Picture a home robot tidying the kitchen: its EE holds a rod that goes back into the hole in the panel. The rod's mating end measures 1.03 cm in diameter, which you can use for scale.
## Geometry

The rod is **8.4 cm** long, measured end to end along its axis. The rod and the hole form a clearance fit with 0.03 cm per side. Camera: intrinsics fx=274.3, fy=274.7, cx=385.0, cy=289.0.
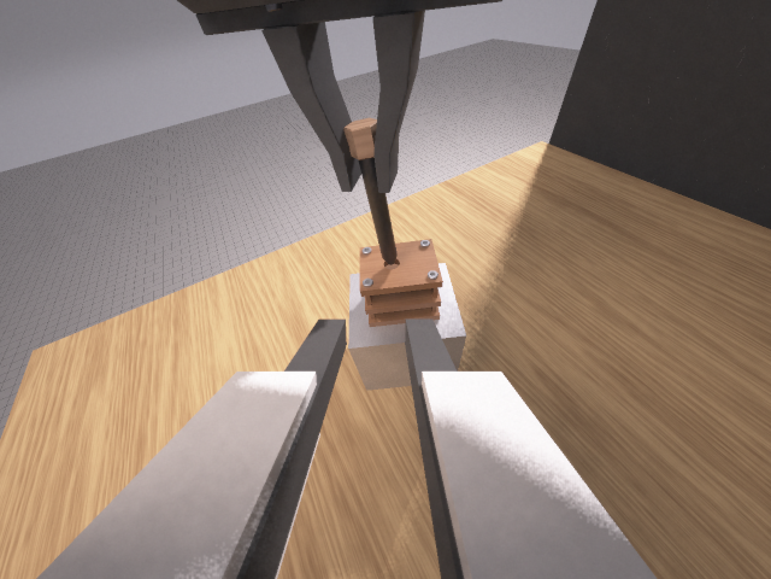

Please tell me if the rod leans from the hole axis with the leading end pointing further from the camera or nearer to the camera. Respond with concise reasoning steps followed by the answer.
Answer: If it were straight, the rod would be seen about 45° from end-on
It's seen about 50° from end-on
Its top leans 50 - 45 = 5° further from the camera, so its leading end points nearer to the camera
Answer: Nearer

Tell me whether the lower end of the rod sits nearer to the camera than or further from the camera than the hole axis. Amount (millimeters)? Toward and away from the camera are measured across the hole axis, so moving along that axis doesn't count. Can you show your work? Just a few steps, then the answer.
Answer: Leading end at (391, 262), hole at (391, 263)
Gap along the axis ≈ 2.1 mm
Pushed straight in, it lands at (391, 264)
Its miss has a component of 1.2 px nearer to the camera
Scale that way ≈ 1.05 px/mm
Offset = 1.2 / 1.05 = 1.1 mm
Answer: Nearer, 1.1 mm

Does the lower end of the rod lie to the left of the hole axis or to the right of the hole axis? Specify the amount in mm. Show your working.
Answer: Leading end at (391, 262), hole at (391, 263)
Gap along the axis ≈ 2.1 mm
Pushed straight in, it lands at (391, 264)
Its miss has a component of 0.5 px to the left
Scale that way ≈ 1.48 px/mm
Offset = 0.5 / 1.48 = 0.3 mm
Answer: Left, 0.3 mm

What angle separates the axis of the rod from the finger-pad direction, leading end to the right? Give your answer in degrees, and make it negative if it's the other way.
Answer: 5
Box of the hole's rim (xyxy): [383, 258, 399, 269]
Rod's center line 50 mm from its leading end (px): (375, 192)
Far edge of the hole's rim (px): (391, 258)
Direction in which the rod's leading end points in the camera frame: [0.18, 0.69, 0.70]
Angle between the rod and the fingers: 6 degrees
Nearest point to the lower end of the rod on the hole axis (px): (391, 261)
